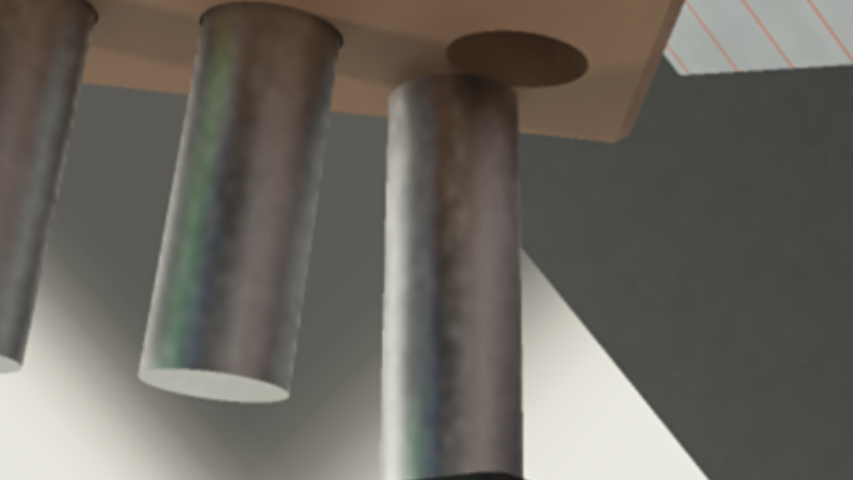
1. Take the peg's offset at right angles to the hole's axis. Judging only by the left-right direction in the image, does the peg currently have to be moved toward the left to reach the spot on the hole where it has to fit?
No
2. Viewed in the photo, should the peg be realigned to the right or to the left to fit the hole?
Right
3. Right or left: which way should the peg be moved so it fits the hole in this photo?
right
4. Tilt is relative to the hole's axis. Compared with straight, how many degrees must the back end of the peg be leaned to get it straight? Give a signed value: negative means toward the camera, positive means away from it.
+4°
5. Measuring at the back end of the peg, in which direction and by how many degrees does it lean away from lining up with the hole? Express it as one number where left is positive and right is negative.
-6°
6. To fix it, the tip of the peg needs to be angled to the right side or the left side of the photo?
It needs to be angled to the right side.
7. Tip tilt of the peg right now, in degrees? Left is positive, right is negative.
+6°
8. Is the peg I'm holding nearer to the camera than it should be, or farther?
It's farther than it should be.
